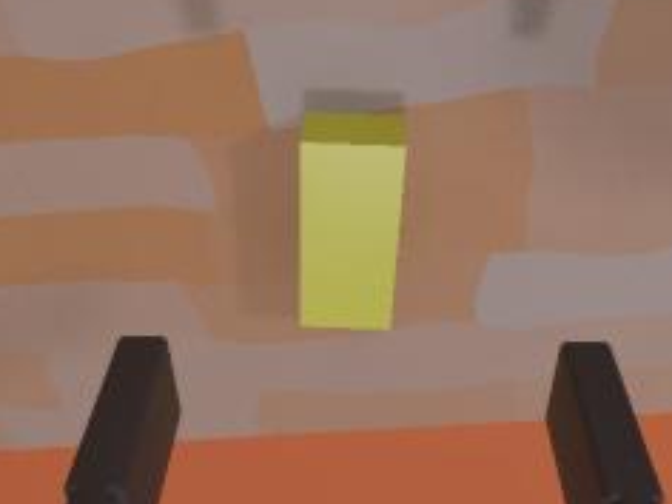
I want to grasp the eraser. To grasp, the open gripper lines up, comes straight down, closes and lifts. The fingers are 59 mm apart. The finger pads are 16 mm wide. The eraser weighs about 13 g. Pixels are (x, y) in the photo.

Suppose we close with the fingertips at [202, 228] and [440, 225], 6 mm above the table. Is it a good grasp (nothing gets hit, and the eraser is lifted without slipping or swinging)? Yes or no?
Yes
